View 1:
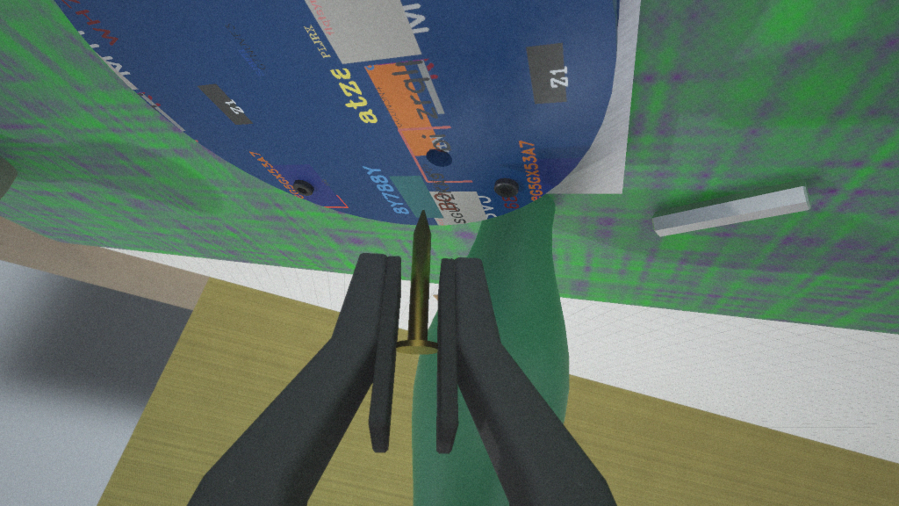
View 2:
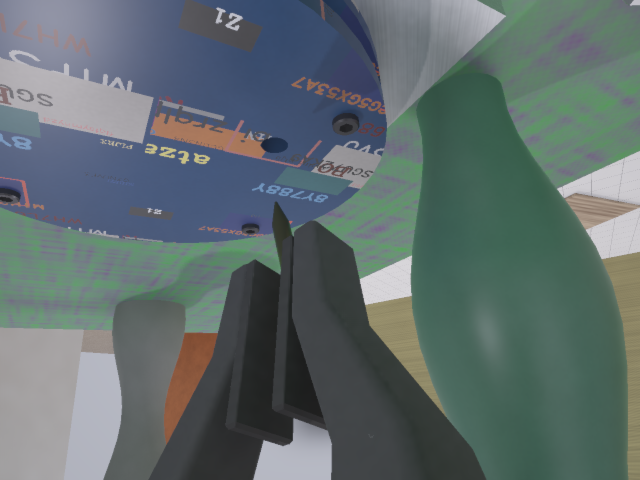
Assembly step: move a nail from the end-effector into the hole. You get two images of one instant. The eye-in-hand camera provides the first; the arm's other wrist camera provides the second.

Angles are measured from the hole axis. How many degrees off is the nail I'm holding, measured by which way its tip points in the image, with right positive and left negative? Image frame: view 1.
-11°
